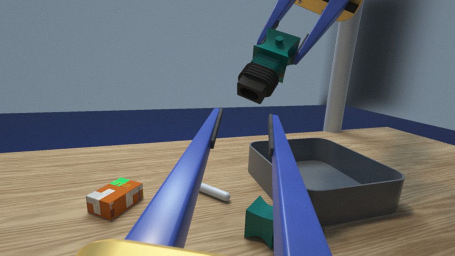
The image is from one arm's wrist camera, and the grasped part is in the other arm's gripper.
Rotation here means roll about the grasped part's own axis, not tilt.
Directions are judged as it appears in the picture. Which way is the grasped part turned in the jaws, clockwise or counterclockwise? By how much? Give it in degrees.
8 degrees counterclockwise
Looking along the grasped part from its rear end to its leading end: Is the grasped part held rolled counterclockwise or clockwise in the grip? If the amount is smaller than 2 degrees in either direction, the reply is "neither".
Clockwise
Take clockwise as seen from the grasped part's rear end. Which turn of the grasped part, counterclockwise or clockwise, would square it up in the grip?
Counterclockwise
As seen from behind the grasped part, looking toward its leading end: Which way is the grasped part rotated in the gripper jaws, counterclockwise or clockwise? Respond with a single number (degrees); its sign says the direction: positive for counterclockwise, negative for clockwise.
-8
